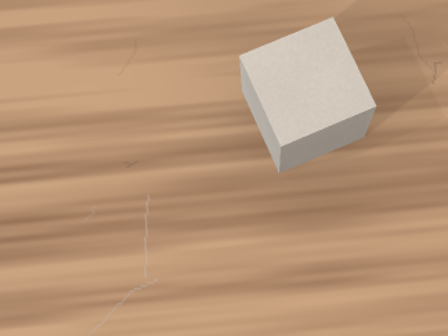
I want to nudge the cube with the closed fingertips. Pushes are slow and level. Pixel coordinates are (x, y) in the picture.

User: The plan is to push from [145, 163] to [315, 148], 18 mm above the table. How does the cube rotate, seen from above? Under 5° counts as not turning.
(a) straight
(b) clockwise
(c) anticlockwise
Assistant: c
